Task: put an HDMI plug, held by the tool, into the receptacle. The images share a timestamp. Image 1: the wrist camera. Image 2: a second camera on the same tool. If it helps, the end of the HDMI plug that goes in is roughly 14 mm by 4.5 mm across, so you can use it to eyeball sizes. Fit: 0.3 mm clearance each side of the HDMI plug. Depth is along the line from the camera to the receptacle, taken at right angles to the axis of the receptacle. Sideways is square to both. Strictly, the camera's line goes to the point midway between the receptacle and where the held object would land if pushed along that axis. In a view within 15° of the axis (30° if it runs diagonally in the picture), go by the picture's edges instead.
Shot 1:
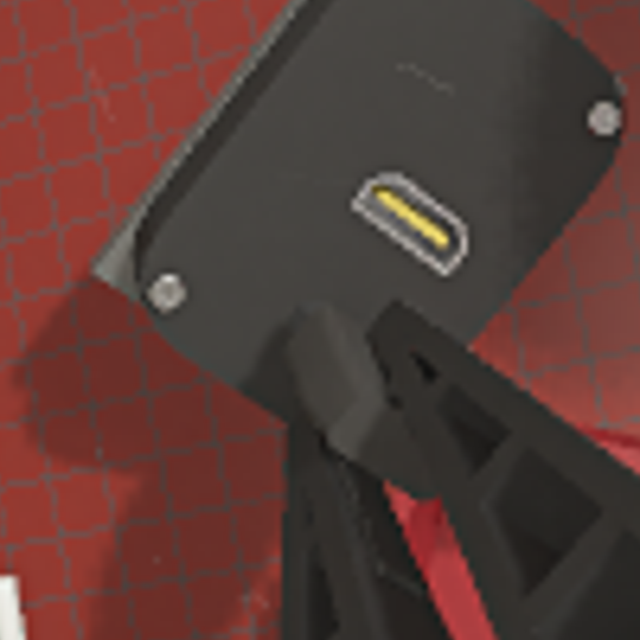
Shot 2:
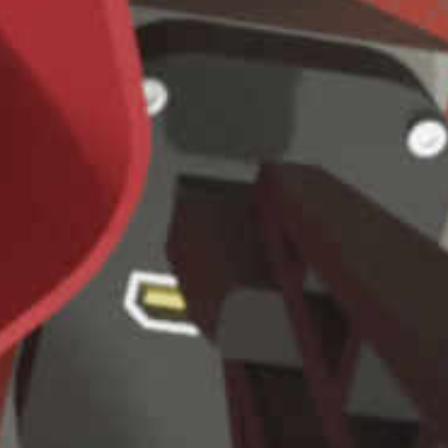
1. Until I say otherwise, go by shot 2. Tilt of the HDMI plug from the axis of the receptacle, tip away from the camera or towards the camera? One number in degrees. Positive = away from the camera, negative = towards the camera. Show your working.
If it were straight, the HDMI plug would be seen about 28° from end-on
It's seen about 26° from end-on
Its back end leans 28 - 26 = 2° towards the camera, so its tip points away from the camera
Answer: 2
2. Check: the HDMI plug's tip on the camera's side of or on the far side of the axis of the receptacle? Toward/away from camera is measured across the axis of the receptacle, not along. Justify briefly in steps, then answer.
Shot 2: tip at (235, 198), receptacle at (196, 307)
Shot 1: tip at (342, 333), receptacle at (415, 220)
Let g be the gap along the axis, d the offset away from shot 2's camera, and s the offset to the right in shot 2
s ≈ 8.1 mm
In shot 2 it looks -9.9 mm out along the axis: 0.52 g + 0.86 d - 0.03 s = -9.9
In shot 1 it looks 4.5 mm out along the axis: 0.4 g - 0.61 d - 0.69 s = 4.5
Solving: g = 4.2 mm, d = -13.8 mm
Answer: camera's side
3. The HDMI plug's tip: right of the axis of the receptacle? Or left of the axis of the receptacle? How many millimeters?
right, 8.1 mm
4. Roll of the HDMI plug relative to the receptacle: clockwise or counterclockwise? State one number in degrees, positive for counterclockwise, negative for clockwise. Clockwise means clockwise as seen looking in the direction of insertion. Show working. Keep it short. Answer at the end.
Across its tip, its midline runs from (172, 190) to (298, 206)
Matched to the receptacle, that would run from (172, 189) to (298, 208)
So it's rolled about 1° counterclockwise
Answer: 1
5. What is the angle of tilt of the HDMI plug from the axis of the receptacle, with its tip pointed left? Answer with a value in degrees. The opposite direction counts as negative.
1
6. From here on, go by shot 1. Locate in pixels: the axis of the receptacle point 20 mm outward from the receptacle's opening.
(462, 274)
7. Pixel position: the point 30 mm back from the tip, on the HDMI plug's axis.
(395, 447)
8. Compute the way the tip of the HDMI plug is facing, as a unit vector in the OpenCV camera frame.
[-0.03, -0.36, 0.93]
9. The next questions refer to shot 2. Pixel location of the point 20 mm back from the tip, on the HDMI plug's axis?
(274, 280)
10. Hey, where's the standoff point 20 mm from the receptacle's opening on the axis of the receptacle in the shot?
(226, 403)
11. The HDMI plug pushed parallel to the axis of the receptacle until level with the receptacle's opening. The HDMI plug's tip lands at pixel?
(228, 181)
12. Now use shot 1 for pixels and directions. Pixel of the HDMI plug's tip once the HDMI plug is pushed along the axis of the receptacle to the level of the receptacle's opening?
(335, 321)
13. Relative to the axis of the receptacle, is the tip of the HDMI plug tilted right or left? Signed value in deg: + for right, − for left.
1
